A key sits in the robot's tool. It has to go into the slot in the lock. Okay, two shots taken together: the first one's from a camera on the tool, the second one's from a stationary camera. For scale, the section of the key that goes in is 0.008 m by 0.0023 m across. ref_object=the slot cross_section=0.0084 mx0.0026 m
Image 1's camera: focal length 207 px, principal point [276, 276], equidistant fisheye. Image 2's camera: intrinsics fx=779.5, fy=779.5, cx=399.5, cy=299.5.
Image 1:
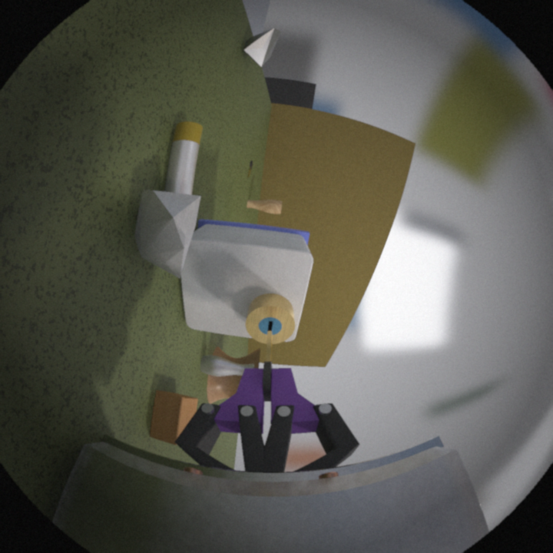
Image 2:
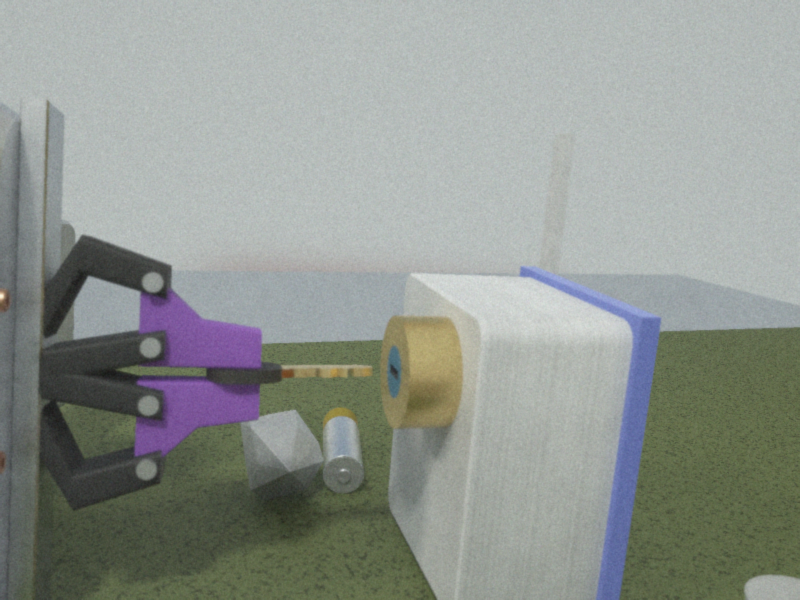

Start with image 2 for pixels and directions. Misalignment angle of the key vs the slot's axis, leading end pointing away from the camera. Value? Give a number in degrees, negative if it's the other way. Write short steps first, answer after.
If it were straight, the key would be seen about 76° from end-on
It's seen about 72° from end-on
Its back end leans 76 - 72 = 4° toward the camera, so its leading end points away from the camera
Answer: 4
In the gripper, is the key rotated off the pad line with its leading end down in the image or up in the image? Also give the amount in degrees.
up, 1°
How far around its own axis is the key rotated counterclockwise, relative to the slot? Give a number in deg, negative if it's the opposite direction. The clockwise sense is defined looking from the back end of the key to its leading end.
9
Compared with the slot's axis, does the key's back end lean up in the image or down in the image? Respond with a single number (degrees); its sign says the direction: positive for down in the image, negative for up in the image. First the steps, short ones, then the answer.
Leading end at [371, 370]
30 mm back along its center line: [256, 372]
If it were straight, that would be at [255, 370]
The difference has a component of 1.6 px down in the image
At about 4.01 px/mm, that's 1.6 / 4.01 = 0.4 mm
Its back end leans asin(0.4 / 30) = 1° that way, so its leading end points up in the image
Answer: 1
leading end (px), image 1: [270, 332]
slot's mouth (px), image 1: [270, 326]
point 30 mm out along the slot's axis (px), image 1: [268, 364]
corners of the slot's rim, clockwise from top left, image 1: [268, 320], [273, 321], [271, 331], [267, 331]
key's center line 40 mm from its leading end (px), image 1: [267, 394]
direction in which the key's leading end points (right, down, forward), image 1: [0.00, -0.50, 0.87]
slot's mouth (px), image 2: [394, 371]
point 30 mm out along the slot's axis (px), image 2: [279, 371]
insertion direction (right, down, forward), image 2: [0.96, 0.03, 0.27]
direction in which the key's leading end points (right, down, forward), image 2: [0.94, 0.02, 0.34]
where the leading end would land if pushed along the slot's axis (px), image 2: [393, 370]
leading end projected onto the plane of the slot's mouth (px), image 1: [270, 325]
